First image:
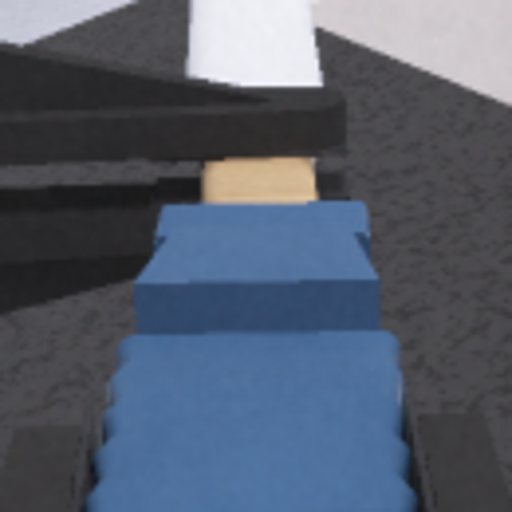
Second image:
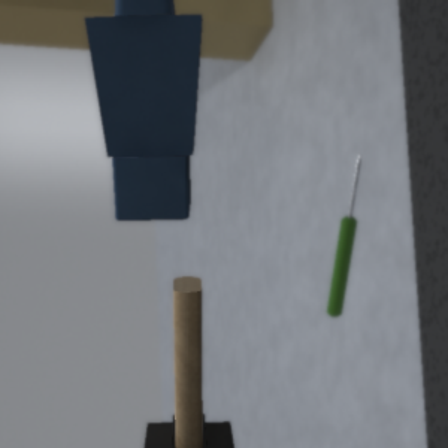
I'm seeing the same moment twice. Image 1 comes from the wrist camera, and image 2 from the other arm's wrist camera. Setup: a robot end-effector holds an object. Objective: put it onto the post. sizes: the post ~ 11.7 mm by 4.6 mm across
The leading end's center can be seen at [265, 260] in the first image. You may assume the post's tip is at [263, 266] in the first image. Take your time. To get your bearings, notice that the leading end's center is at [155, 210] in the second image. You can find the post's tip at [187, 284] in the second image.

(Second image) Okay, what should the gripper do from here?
Shift the object 5 mm right. Then slide it straight on.
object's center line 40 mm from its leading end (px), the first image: [255, 445]
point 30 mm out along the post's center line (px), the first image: [270, 394]
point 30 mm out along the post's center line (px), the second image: [185, 88]
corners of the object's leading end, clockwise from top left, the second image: [126, 201], [191, 200], [189, 220], [114, 221]
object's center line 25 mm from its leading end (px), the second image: [148, 39]
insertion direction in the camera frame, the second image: [0.01, 0.95, 0.31]
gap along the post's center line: 12 mm
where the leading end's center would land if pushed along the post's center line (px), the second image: [157, 284]
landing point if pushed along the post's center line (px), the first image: [262, 217]
